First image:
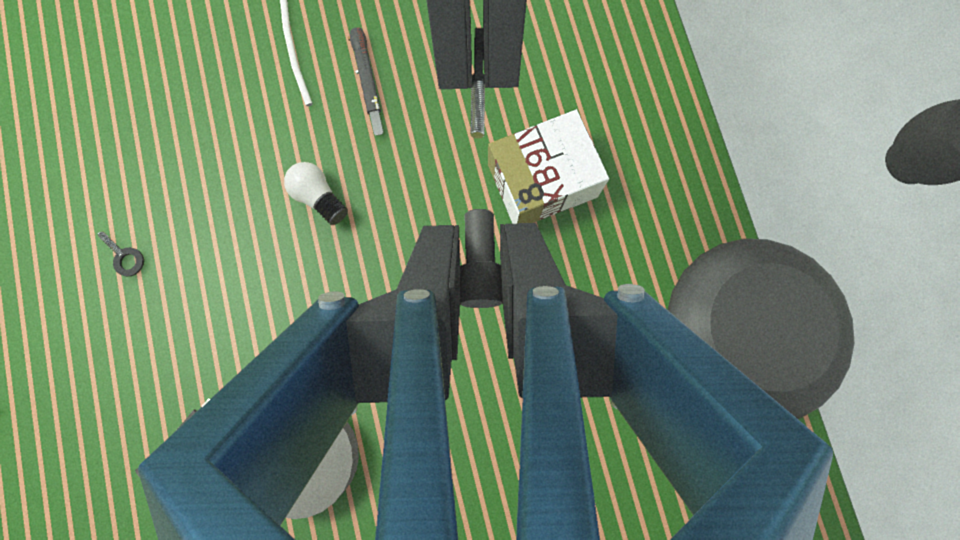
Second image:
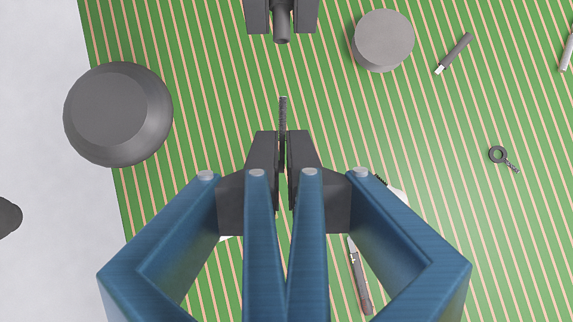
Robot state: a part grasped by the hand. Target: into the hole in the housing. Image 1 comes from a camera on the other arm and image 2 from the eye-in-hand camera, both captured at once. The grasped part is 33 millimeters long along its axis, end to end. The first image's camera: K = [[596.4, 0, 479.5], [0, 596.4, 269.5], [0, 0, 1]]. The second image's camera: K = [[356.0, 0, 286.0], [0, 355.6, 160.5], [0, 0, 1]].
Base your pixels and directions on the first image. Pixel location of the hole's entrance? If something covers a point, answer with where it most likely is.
(479, 213)

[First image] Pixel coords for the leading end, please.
(477, 135)

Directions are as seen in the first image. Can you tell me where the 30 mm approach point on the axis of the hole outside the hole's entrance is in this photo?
(476, 110)

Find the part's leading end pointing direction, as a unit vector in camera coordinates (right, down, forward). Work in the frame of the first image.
[-0.02, 0.95, -0.31]

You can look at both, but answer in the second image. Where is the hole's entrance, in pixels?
(281, 41)

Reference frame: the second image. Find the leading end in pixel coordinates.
(283, 96)

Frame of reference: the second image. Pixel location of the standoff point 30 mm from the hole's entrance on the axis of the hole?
(283, 111)

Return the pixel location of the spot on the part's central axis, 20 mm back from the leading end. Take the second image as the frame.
(282, 143)

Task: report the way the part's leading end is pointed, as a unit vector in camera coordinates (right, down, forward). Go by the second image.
[0.02, -1.00, -0.02]

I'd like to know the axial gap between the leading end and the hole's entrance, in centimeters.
2.35

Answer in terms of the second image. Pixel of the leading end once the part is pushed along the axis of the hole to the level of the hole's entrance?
(281, 43)

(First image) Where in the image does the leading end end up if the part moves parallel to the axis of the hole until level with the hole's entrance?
(479, 216)

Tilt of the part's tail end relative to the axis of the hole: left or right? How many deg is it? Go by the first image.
2° right

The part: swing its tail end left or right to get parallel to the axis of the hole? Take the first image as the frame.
Left

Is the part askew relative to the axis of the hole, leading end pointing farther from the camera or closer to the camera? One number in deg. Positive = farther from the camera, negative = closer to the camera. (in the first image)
-3

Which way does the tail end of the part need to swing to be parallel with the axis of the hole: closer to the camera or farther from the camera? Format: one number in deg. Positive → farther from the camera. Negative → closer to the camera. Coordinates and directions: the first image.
-3
